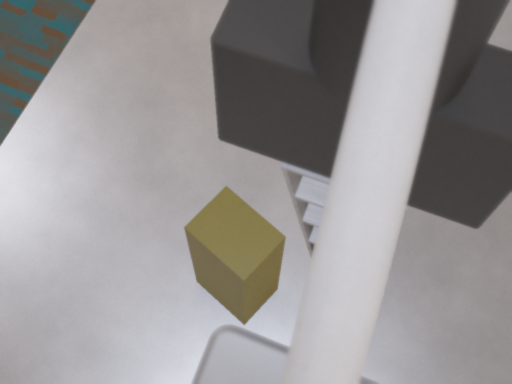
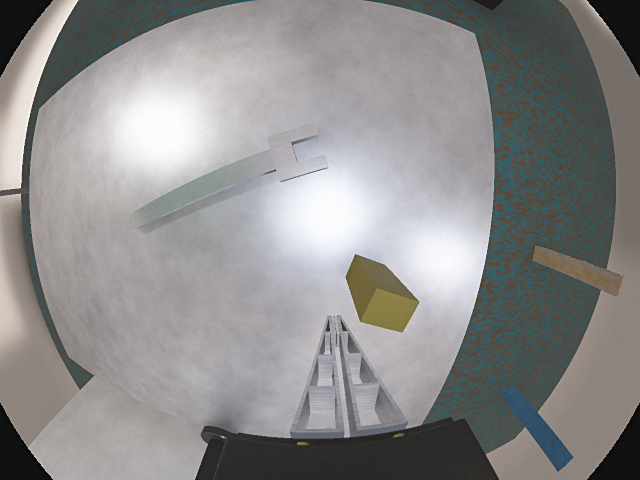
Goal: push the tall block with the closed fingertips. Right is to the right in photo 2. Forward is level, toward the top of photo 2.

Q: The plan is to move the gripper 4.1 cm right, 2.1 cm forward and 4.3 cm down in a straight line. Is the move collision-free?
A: No
